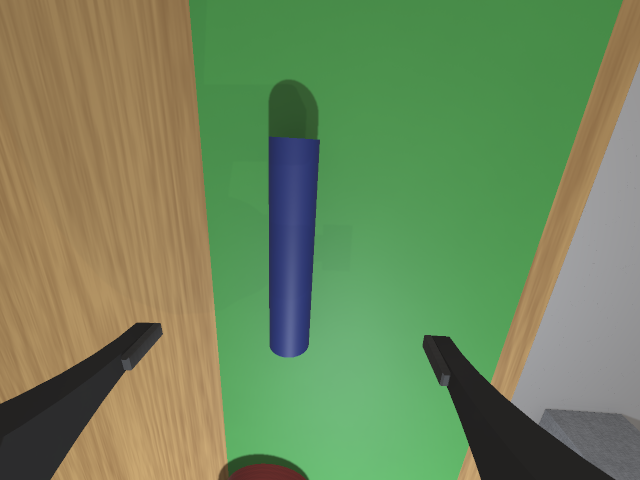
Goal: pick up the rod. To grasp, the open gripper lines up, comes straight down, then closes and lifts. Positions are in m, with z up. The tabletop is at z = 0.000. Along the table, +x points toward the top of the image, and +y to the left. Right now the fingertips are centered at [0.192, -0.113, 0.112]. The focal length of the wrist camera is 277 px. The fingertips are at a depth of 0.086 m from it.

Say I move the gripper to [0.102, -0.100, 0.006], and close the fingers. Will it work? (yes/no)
no

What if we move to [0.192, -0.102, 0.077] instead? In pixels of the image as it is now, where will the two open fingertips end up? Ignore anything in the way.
[185, 276] and [372, 283]
